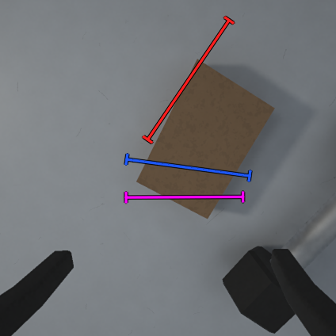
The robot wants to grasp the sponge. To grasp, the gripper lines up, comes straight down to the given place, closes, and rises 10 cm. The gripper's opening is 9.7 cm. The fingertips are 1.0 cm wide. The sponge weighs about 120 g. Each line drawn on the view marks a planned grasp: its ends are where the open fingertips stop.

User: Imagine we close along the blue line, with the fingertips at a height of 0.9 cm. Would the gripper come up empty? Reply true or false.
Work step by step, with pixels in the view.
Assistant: Open fingertips: (126, 159) and (249, 175)
Way in: clear.
The fingers overlap it by 1.7 cm from their tips.
Width at the pads: 6.7 cm
Once gripped, the pads press on it about 20° from head-on.
Weight: about 120 g
Center of mass: (202, 144), 2.2 cm horizontally from the middle of where it's gripped
The pads can hold that.
Answer: false
